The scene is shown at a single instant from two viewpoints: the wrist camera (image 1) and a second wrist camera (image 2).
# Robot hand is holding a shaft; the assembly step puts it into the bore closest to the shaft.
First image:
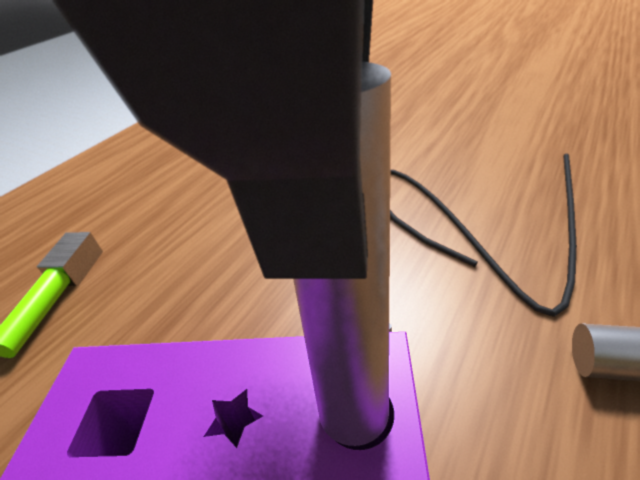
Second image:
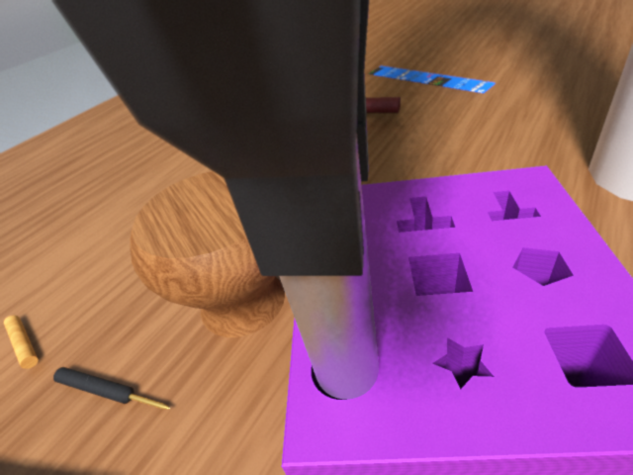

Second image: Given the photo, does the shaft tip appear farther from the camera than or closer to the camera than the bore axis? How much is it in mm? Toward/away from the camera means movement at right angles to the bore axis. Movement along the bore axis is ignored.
0 mm
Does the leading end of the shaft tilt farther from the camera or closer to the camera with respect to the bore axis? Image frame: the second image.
farther
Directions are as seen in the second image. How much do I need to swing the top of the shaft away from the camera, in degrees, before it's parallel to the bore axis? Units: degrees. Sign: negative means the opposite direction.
4.7
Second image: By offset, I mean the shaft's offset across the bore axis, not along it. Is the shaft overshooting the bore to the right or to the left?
right
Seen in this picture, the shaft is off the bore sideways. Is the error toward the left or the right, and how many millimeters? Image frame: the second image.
Toward the right, 1 mm
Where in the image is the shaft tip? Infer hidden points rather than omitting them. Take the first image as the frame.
(353, 410)
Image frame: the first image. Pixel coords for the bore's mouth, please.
(358, 412)
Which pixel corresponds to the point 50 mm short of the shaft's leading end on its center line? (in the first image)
(343, 299)
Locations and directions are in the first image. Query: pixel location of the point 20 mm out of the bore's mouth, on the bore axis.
(355, 380)
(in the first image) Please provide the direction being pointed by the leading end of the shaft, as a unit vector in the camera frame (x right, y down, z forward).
[0.09, 0.79, 0.60]
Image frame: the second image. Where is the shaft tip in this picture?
(346, 367)
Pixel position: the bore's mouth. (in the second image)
(342, 368)
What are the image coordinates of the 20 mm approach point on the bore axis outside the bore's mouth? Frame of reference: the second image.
(336, 335)
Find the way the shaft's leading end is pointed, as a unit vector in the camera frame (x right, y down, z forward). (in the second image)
[0.14, 0.68, 0.72]
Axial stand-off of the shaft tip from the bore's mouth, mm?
1 mm
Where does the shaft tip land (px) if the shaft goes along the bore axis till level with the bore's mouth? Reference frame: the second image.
(347, 369)
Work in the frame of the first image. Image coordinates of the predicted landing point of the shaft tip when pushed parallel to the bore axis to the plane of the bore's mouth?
(353, 412)
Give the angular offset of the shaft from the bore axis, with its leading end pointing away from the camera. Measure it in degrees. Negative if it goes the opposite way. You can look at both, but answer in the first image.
-4.8
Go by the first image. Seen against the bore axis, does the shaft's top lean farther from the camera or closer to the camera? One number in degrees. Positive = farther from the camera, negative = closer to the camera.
4.8
